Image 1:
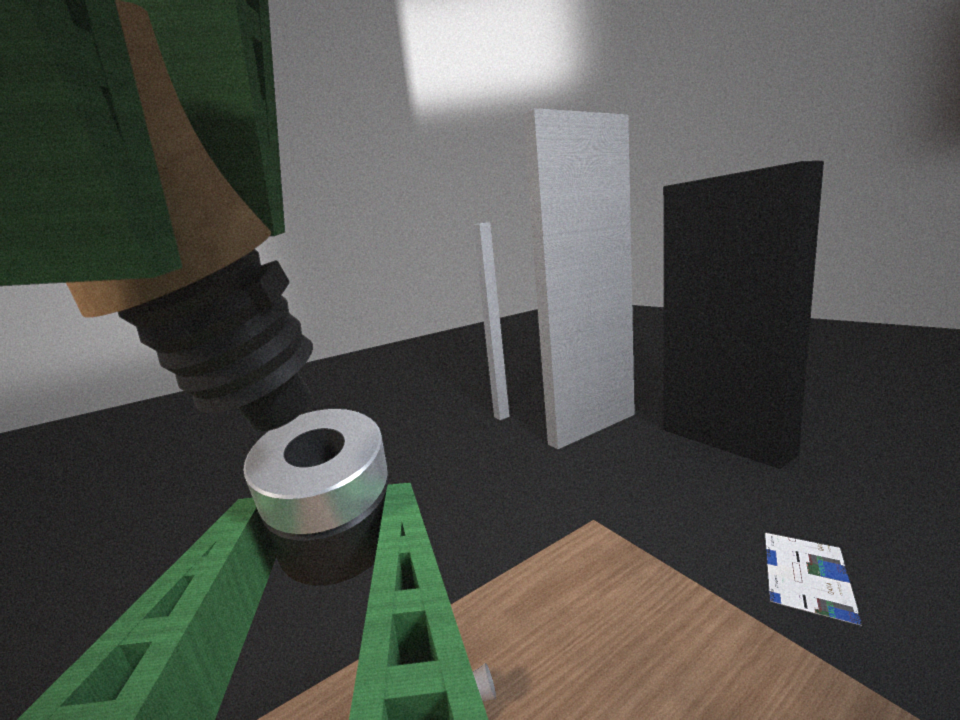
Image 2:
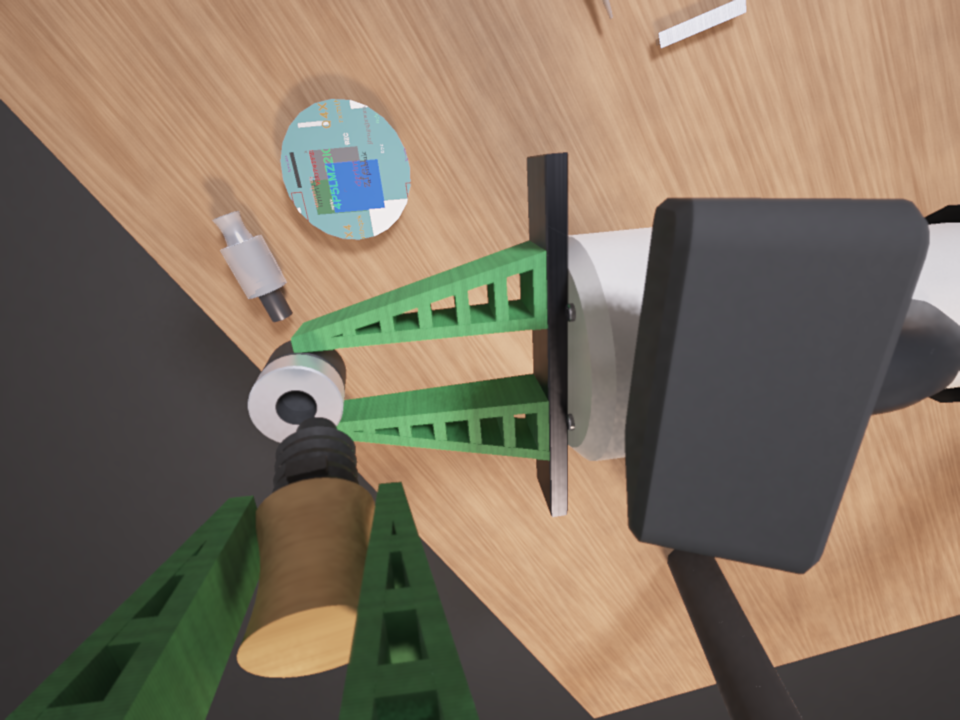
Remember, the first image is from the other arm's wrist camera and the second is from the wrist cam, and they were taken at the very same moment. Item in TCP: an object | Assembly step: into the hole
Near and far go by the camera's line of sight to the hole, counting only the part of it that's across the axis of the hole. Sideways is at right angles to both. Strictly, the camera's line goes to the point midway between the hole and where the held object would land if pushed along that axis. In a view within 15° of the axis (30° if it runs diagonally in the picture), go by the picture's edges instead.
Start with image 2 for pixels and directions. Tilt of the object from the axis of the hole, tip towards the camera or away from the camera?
Towards
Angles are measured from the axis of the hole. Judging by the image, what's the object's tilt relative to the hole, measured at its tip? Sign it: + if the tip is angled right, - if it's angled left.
-9°
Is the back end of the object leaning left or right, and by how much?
Right, 9°
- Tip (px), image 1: (283, 409)
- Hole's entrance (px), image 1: (314, 446)
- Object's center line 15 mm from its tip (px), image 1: (225, 327)
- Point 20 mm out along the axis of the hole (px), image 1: (287, 348)
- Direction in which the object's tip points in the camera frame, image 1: [0.29, 0.80, 0.53]
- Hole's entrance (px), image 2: (296, 407)
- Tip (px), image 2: (316, 430)
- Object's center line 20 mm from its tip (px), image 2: (317, 499)
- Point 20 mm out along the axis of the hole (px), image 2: (283, 450)
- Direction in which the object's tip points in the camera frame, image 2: [-0.28, -0.59, 0.76]
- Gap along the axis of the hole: 0.0128 m
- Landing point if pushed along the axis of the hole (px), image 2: (322, 405)
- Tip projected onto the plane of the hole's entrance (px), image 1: (302, 472)
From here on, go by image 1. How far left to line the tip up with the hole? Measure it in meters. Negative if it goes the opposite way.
-0.0030
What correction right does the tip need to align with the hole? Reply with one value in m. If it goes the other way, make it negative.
+0.0030
